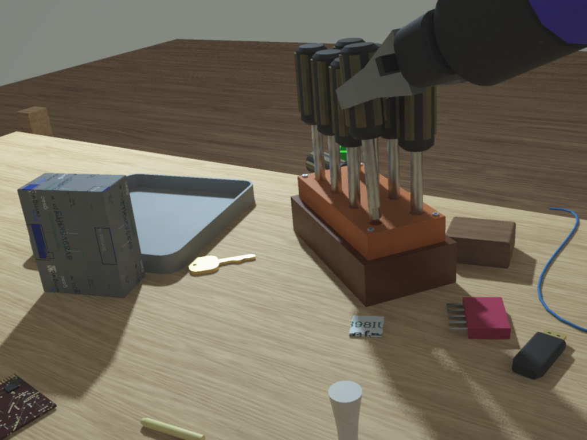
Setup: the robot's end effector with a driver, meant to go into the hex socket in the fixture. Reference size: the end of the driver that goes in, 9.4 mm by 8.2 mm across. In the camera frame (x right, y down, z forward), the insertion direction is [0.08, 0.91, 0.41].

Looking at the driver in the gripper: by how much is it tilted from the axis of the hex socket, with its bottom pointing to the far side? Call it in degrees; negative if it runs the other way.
-3.0

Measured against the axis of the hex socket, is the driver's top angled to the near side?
no

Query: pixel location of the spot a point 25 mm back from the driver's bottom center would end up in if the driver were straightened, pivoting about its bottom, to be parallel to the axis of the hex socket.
(374, 187)

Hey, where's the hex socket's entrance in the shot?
(375, 222)

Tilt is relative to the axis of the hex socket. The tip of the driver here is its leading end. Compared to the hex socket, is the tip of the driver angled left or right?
Right.

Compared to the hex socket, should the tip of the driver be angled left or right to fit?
Left.

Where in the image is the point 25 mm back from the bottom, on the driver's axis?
(372, 187)

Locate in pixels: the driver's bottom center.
(375, 218)

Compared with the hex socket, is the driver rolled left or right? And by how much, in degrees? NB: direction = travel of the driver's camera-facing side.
Can't tell exactly from this view: probably between 0.0° and 38.0° right. I'd look again from closer, or from another side.

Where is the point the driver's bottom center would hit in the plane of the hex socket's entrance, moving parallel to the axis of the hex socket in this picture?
(375, 222)

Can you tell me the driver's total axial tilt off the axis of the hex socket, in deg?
4.4°
